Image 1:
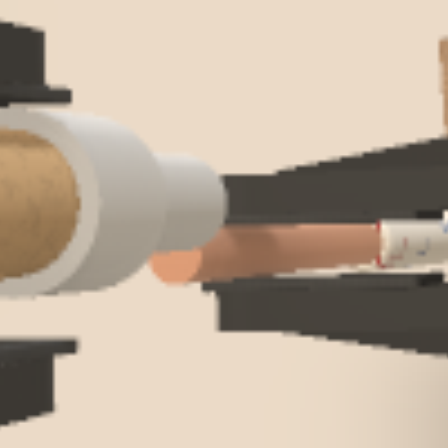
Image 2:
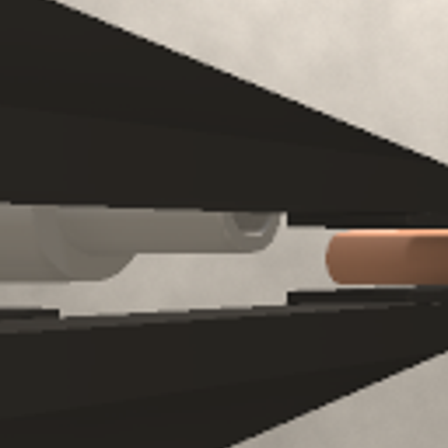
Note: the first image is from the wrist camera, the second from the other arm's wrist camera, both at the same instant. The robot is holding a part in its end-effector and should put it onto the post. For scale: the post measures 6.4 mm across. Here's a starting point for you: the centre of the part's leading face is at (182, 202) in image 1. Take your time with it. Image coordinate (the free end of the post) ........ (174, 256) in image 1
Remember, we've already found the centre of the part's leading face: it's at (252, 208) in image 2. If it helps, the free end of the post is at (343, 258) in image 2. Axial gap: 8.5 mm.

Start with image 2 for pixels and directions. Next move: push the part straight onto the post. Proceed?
Not yet. Shift the part 6.1 mm down in the image and 4.8 mm farther from the camera. Then slide it straight on.
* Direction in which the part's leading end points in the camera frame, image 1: [0.19, -0.02, 0.98]
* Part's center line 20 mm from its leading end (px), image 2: (112, 211)
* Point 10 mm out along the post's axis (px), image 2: (271, 259)
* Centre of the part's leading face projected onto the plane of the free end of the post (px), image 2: (315, 207)
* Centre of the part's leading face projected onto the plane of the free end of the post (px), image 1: (213, 202)
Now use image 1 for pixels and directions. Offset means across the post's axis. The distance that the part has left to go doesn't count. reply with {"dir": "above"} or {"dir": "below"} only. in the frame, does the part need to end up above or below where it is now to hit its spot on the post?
{"dir": "below"}
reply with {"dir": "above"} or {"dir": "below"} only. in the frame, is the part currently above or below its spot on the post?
{"dir": "above"}
